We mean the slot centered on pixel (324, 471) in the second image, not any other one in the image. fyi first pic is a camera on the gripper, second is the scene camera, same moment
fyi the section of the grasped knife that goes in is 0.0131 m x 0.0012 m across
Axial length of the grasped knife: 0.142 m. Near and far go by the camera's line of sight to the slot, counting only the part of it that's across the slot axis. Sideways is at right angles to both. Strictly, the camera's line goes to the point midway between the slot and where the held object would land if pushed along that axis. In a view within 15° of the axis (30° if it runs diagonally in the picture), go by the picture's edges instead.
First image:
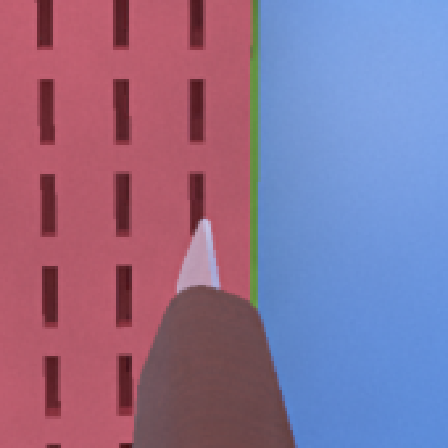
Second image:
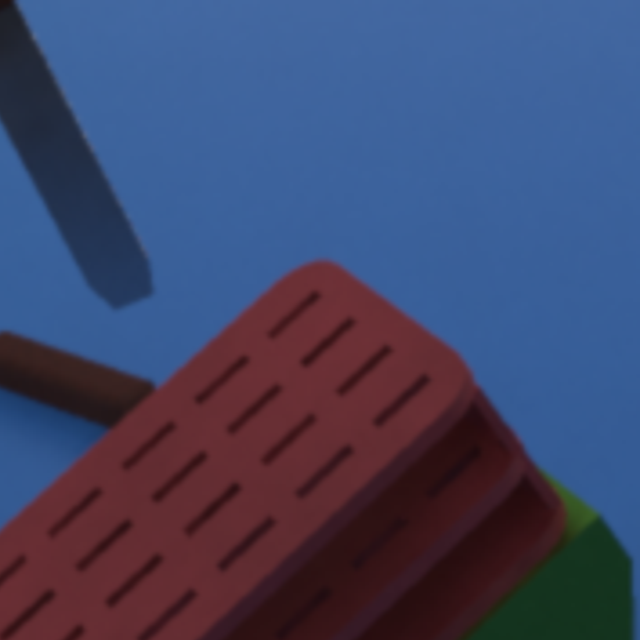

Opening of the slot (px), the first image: [196, 111]
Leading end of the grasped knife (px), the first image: [192, 245]
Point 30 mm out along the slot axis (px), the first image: [190, 146]
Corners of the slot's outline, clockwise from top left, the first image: [188, 79], [204, 79], [204, 144], [188, 144]
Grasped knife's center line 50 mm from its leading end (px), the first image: [197, 310]
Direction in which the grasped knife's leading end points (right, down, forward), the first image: [-0.14, -0.01, 0.99]
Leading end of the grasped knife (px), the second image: [134, 301]
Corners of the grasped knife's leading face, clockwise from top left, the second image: [114, 309], [153, 293], [154, 294], [114, 310]
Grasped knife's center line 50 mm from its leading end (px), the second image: [31, 106]
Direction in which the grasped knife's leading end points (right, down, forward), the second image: [0.35, 0.78, 0.52]
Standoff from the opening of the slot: 64.5 mm
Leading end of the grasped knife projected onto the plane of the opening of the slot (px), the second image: [295, 505]
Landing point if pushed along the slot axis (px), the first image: [204, 151]
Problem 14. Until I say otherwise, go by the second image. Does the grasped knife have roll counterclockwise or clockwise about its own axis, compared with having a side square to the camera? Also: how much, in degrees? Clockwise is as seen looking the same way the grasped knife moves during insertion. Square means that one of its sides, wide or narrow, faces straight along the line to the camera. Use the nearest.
Clockwise, 10.7°
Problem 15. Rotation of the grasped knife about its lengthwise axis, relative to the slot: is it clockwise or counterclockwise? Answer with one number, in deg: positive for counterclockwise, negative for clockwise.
-21.6
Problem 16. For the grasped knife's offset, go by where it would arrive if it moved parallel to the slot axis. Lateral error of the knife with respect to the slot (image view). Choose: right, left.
Left
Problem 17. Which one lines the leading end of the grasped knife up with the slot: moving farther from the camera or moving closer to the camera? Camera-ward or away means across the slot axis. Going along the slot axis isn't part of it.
Farther
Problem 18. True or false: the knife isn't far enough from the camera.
True
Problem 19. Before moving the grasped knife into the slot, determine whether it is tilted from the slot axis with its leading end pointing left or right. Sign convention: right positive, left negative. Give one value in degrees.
-8.8
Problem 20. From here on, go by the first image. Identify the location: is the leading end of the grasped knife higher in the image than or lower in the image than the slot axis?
Lower
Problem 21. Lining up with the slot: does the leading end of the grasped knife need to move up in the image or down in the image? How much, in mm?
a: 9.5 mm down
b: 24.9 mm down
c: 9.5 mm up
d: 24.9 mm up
c
